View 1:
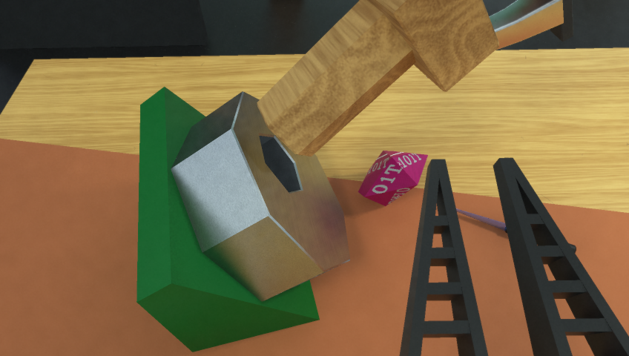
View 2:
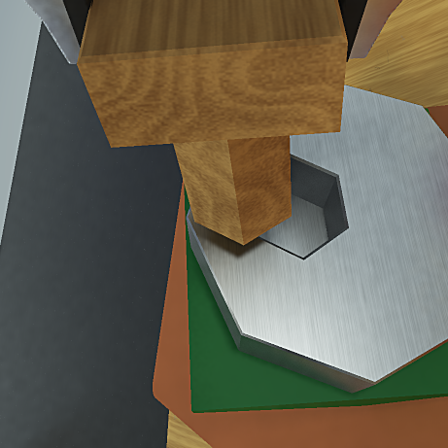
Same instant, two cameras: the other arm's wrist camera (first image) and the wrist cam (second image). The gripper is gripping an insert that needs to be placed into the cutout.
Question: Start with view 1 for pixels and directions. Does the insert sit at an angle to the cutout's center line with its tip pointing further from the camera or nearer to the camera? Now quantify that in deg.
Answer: Nearer, 4°

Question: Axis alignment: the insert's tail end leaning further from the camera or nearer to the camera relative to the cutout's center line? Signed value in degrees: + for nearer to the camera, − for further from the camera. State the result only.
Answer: -4
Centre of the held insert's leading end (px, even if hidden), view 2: [242, 196]
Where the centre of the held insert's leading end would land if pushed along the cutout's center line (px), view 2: [240, 211]
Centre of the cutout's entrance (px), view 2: [295, 203]
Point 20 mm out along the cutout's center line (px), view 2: [301, 184]
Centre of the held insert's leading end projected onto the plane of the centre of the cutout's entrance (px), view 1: [258, 147]
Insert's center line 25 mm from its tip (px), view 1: [319, 97]

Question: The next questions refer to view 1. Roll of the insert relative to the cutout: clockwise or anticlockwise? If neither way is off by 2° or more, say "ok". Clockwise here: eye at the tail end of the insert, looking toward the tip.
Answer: Clockwise
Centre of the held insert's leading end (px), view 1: [283, 131]
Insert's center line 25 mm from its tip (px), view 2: [236, 156]
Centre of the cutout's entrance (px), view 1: [281, 162]

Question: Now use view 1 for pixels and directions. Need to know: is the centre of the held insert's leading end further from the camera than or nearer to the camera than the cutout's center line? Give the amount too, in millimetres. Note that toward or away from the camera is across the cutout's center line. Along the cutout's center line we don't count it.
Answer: Nearer, 16.6 mm

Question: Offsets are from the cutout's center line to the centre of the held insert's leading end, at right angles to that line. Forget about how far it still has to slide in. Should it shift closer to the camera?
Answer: No
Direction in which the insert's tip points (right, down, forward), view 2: [0.11, 0.68, 0.72]
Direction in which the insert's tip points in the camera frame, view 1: [-0.73, 0.64, 0.25]

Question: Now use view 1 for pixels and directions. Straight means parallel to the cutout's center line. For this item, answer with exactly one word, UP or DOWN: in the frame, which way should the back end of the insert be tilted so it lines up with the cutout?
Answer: DOWN

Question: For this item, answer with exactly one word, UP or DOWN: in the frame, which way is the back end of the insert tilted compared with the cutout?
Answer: UP

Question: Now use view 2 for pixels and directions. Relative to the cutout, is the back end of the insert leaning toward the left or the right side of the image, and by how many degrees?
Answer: Toward the left side, 8 degrees

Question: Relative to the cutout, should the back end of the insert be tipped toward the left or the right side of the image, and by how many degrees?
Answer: Toward the right side, 8 degrees

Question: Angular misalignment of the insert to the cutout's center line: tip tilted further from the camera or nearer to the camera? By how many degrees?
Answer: Nearer, 9°

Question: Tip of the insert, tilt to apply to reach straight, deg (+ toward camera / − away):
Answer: -9°
